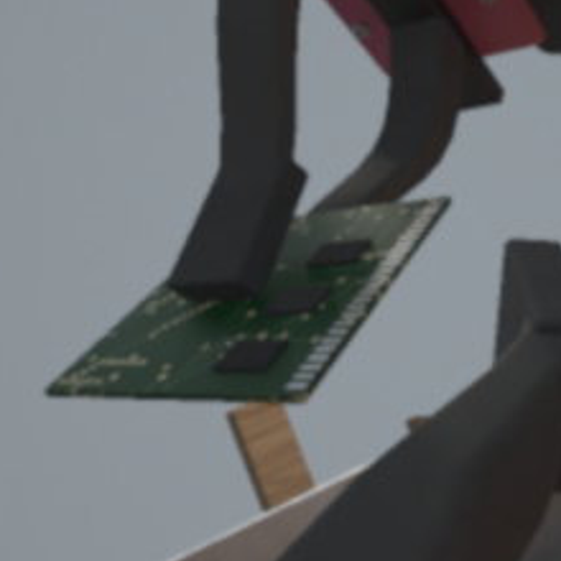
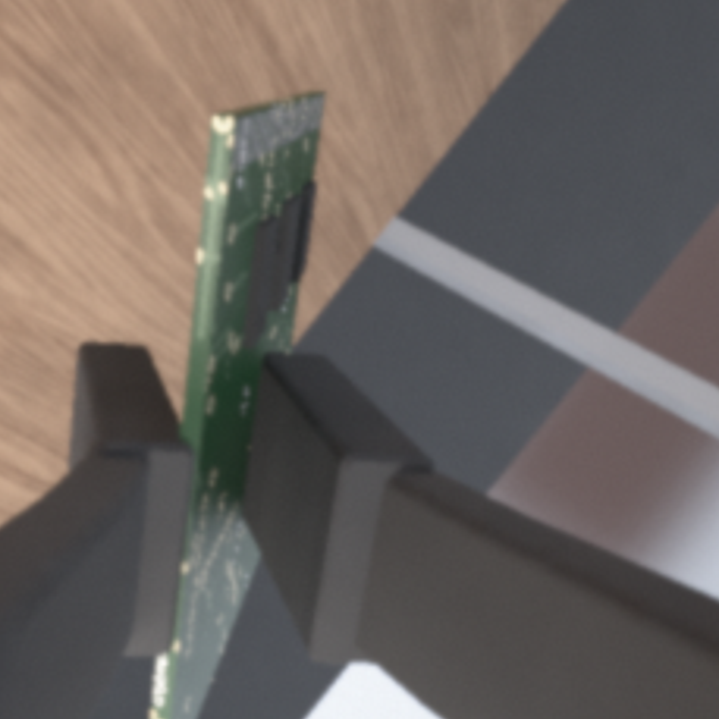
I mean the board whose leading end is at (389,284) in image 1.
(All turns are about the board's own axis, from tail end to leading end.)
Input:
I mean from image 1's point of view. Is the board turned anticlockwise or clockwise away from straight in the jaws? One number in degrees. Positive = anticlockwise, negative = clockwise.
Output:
-24
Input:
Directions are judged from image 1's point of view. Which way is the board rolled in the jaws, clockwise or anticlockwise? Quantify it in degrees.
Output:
Clockwise, 24 deg
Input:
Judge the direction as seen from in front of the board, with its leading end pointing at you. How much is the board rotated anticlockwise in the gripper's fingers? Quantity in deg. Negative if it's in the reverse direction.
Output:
-24
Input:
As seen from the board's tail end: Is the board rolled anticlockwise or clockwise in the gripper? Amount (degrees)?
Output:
Anticlockwise, 24 deg
